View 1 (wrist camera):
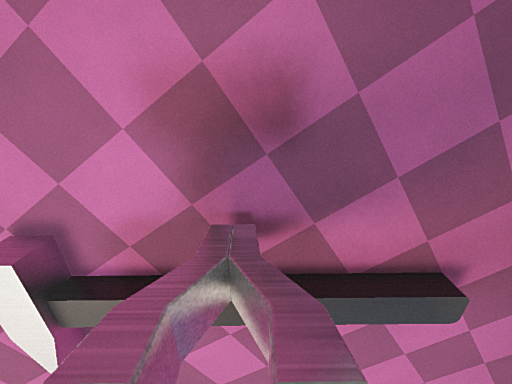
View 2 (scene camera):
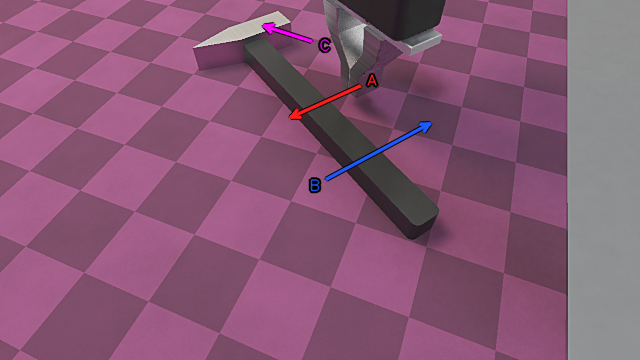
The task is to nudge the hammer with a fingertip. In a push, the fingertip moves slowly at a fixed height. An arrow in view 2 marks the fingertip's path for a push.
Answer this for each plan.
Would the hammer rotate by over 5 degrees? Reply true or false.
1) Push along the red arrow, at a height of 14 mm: true
